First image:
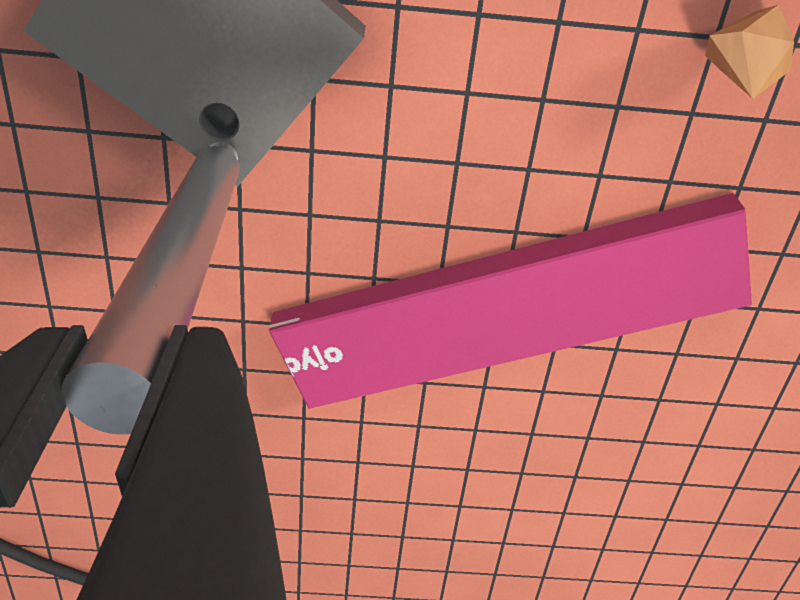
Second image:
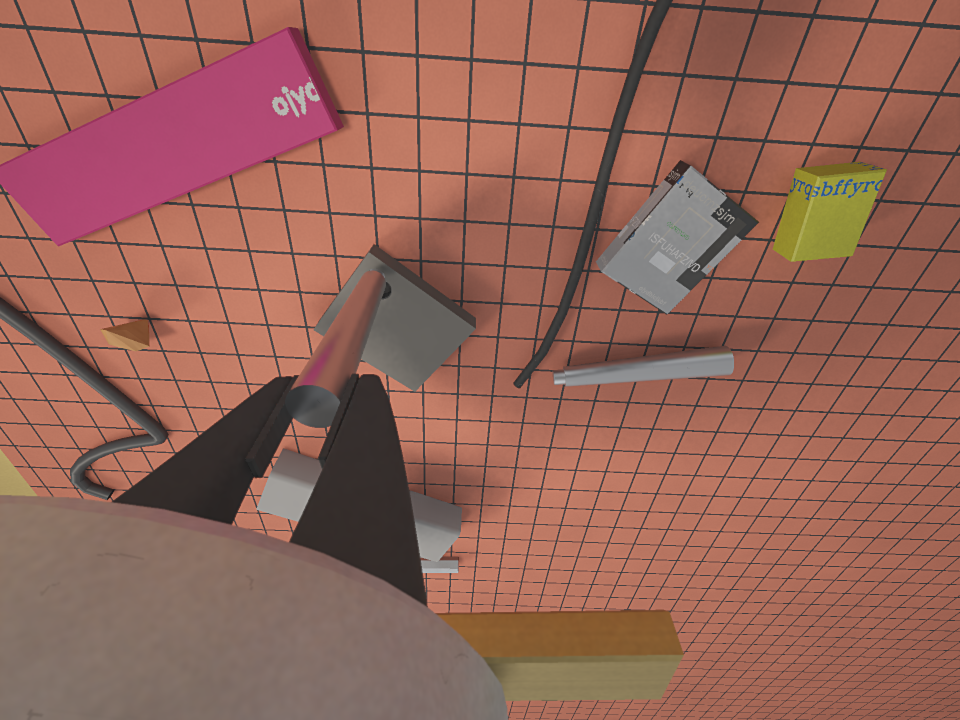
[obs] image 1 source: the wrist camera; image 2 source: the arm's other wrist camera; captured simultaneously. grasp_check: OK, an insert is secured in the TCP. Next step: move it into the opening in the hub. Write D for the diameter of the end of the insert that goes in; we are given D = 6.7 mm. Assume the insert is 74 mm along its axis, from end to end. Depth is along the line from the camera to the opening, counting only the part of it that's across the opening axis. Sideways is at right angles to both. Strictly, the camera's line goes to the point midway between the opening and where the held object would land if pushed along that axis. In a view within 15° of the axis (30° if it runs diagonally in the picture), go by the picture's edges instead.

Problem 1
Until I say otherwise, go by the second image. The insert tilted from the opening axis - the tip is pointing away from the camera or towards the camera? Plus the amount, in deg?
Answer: 0.9 deg away
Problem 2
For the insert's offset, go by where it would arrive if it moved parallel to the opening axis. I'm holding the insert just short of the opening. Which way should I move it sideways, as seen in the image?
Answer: Right.
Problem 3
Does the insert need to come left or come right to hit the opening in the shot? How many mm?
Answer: Right, 3.5 mm
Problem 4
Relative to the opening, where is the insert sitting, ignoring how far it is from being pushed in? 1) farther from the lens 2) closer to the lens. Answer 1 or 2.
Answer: 2
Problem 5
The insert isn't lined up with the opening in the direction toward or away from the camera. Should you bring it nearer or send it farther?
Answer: Farther
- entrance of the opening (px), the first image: [219, 122]
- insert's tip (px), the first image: [222, 156]
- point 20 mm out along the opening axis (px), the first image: [198, 163]
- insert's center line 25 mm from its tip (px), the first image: [195, 215]
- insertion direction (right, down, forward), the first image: [0.00, -0.57, 0.82]
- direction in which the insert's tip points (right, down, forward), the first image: [0.01, -0.58, 0.81]
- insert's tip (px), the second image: [376, 276]
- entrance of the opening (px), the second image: [381, 289]
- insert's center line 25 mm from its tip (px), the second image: [361, 308]
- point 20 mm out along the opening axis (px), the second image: [370, 314]
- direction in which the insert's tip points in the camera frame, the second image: [0.00, -0.56, 0.83]
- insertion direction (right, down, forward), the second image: [0.00, -0.57, 0.82]
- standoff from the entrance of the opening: 2.7 mm
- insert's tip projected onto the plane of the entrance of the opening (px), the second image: [377, 273]
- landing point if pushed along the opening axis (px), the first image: [224, 150]
